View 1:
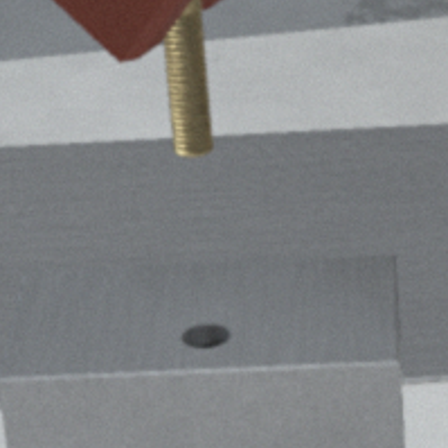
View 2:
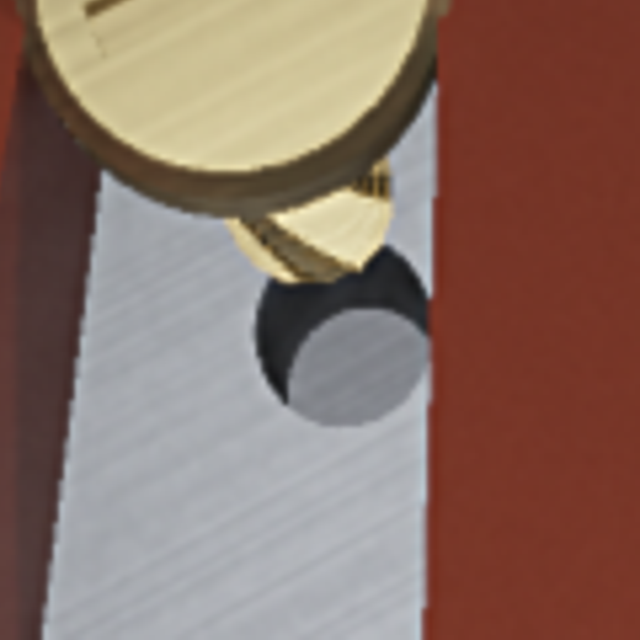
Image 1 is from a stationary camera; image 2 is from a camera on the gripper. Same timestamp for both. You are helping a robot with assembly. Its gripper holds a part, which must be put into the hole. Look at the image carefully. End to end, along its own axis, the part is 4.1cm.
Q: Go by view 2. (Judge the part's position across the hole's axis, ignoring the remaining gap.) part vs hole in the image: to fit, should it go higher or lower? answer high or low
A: low
